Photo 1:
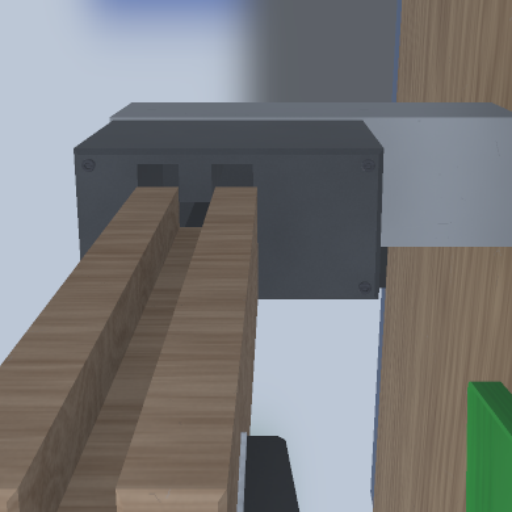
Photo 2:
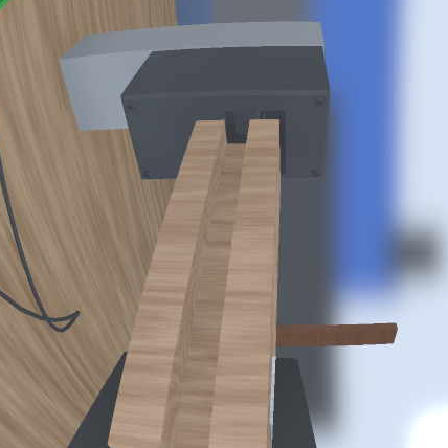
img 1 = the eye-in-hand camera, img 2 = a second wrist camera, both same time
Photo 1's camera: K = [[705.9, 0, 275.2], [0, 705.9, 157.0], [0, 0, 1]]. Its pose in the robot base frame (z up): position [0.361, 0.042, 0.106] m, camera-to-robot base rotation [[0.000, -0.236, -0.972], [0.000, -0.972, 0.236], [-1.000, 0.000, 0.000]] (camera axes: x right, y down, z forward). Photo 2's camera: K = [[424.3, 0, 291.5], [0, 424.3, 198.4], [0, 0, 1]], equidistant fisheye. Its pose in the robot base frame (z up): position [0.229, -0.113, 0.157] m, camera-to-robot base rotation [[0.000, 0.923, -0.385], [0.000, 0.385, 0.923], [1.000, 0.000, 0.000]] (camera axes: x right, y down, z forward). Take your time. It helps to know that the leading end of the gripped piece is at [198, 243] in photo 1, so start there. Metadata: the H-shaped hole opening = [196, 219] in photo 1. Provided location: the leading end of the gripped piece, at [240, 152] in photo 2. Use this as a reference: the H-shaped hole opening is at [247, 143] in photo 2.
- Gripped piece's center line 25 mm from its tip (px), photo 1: [189, 271]
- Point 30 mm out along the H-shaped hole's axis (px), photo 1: [185, 248]
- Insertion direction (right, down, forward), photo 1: [0.00, -0.21, 0.98]
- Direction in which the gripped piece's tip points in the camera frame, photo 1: [0.00, -0.21, 0.98]
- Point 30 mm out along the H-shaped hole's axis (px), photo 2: [242, 179]
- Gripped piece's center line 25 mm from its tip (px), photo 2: [235, 184]
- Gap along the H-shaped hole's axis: 14 mm
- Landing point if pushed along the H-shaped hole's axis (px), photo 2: [242, 137]
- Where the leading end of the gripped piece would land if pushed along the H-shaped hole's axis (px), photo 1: [202, 230]
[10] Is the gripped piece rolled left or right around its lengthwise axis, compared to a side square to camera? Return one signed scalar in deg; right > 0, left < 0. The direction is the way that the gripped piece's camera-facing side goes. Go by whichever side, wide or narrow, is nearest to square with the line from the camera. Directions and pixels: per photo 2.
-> -12
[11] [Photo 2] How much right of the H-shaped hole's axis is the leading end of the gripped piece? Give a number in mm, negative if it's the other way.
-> -3
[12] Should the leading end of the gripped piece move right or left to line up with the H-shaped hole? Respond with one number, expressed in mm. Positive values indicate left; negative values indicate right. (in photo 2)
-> -3
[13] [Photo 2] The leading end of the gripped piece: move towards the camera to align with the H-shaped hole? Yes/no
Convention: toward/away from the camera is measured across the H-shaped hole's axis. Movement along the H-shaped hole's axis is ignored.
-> No
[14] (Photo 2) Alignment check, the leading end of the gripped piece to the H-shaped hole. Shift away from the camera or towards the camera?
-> Away
